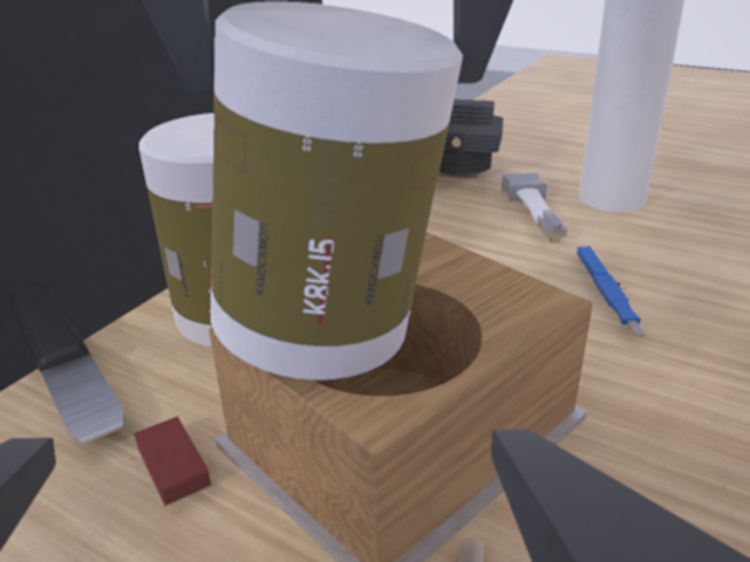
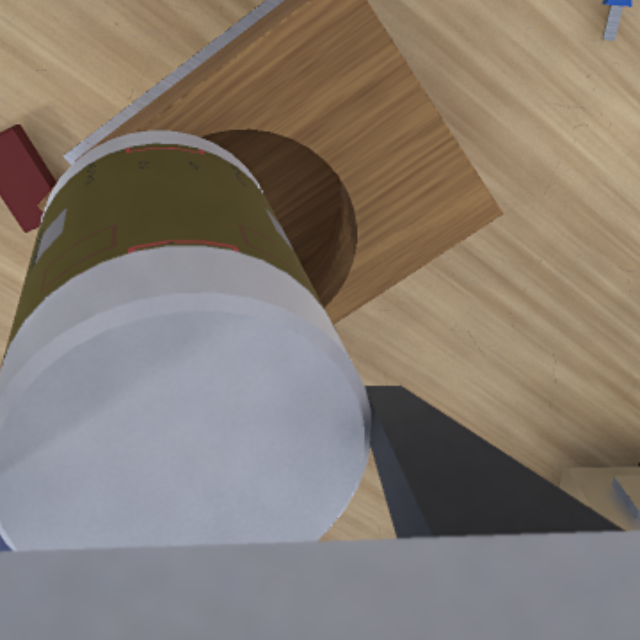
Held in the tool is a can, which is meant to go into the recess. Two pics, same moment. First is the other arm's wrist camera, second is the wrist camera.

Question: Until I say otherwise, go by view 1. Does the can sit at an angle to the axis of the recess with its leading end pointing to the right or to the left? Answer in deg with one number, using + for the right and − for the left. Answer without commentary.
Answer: -9

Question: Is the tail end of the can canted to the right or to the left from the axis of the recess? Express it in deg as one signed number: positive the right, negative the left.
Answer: +9

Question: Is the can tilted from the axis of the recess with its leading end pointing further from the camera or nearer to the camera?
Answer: Further

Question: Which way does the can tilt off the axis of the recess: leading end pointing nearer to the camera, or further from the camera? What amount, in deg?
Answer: Further, 2 degrees

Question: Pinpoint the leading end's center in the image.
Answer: (309, 320)

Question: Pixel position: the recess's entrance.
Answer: (382, 331)

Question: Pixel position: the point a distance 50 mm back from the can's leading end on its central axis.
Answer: (325, 183)

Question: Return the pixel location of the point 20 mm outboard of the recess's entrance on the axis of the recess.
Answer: (381, 280)

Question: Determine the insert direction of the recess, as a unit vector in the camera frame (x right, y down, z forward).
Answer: [0.02, 0.86, 0.51]

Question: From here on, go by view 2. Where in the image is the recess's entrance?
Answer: (244, 240)

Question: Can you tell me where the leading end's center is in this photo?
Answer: (160, 238)

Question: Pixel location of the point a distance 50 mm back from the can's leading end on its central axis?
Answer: (171, 330)

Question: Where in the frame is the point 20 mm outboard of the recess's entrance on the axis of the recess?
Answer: (245, 268)

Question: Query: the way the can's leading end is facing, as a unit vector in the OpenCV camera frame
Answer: [-0.21, -0.40, 0.89]

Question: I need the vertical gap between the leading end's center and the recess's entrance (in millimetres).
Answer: 5.1 mm

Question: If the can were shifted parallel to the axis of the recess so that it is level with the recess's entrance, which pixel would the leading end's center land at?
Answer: (161, 232)

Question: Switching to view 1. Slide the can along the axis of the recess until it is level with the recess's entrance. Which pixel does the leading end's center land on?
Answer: (310, 332)
